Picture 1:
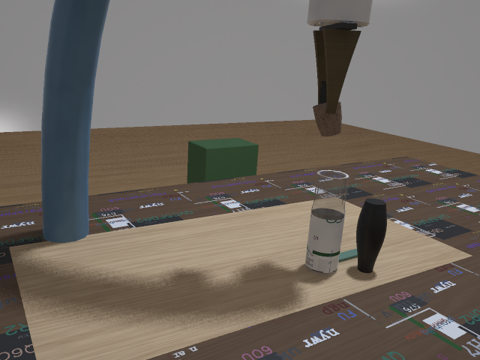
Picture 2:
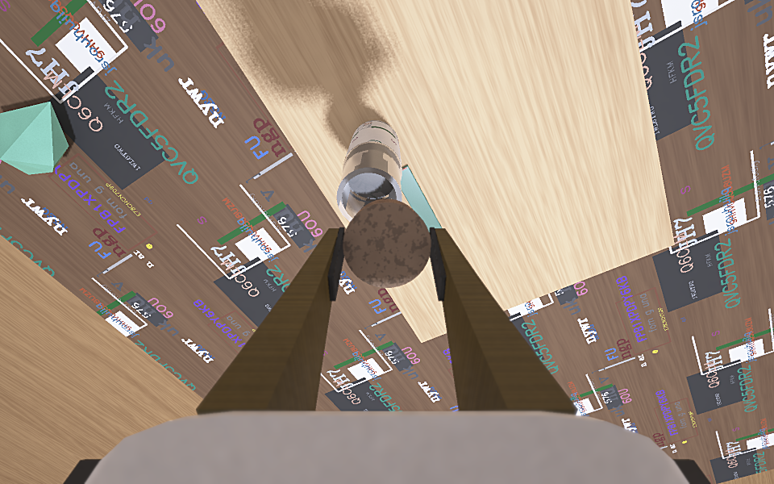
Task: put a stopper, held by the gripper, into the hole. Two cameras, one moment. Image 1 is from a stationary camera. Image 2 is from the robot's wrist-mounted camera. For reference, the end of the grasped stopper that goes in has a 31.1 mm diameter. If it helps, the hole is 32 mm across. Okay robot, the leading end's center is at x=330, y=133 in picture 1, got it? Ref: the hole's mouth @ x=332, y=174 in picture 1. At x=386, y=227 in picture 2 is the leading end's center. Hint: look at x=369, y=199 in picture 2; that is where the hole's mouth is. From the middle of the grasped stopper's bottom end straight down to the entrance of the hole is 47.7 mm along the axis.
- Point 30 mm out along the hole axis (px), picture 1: x=335, y=150
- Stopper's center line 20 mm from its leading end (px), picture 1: x=328, y=117
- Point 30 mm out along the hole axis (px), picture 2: x=366, y=221
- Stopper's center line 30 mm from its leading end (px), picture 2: x=386, y=242
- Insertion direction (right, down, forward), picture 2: [0.00, -0.48, 0.87]
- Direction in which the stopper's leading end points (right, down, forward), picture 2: [-0.01, -0.24, 0.97]
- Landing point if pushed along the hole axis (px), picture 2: x=386, y=190
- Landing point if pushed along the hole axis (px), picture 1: x=326, y=171
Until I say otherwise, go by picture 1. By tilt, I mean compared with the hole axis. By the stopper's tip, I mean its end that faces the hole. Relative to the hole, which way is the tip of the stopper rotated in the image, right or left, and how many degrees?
Right, 14.6 degrees
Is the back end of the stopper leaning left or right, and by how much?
Left, 14.6°
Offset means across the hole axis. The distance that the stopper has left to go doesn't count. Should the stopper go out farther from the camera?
No
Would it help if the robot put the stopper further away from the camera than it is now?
No
